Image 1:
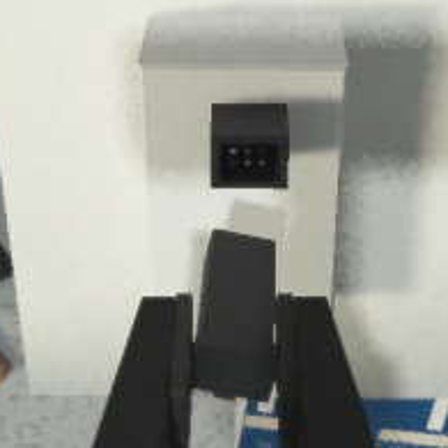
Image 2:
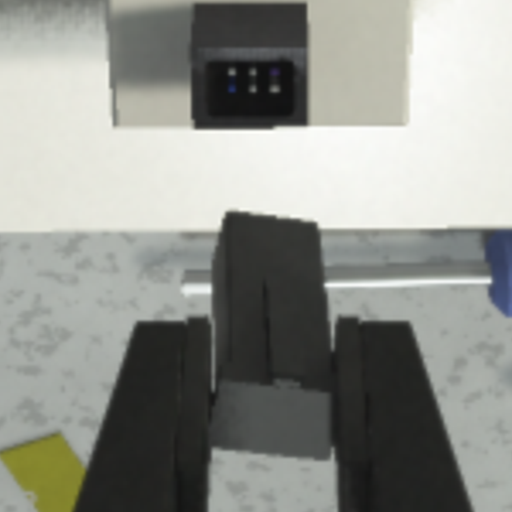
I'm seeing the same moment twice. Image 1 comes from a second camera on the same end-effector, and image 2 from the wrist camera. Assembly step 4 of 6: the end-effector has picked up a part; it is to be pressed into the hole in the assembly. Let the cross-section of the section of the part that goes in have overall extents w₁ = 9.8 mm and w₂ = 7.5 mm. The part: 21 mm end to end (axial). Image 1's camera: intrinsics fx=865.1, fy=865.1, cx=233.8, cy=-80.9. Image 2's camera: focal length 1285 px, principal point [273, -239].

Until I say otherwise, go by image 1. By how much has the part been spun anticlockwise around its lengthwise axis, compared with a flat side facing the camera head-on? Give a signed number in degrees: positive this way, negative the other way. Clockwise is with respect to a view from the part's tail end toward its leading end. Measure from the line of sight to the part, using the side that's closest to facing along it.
-10

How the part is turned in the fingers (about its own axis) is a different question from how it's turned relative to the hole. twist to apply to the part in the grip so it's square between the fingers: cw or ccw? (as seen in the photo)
ccw

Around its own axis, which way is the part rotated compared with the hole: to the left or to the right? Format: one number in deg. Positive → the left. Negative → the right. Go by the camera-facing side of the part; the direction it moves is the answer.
-12

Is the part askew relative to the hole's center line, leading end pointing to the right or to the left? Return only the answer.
Right

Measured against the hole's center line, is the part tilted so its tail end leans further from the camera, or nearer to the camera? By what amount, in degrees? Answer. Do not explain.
0°

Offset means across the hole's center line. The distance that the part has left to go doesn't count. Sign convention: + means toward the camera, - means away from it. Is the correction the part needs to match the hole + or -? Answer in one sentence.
The correction is -.

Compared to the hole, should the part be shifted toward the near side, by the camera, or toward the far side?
Toward the far side, 1.6 mm.

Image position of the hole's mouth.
[249, 162]

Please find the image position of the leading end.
[239, 251]

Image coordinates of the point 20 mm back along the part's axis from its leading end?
[232, 366]

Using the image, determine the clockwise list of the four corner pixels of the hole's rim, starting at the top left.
[219, 143], [279, 143], [278, 181], [219, 181]

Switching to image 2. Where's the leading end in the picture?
[265, 242]

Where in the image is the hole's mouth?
[250, 88]

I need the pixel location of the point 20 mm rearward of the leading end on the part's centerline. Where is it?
[275, 410]

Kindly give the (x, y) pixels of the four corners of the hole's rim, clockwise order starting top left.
[204, 60], [295, 59], [294, 117], [206, 117]

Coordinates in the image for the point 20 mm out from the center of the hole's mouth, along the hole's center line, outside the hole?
[249, 210]

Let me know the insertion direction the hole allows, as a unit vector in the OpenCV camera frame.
[-0.01, -0.39, 0.92]

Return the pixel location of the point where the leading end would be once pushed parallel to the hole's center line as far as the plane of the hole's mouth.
[264, 100]

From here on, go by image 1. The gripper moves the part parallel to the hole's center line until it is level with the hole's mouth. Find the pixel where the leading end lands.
[240, 155]

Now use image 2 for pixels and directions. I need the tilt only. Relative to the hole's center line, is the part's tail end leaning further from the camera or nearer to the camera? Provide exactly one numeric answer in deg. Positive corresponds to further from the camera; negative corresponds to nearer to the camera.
0
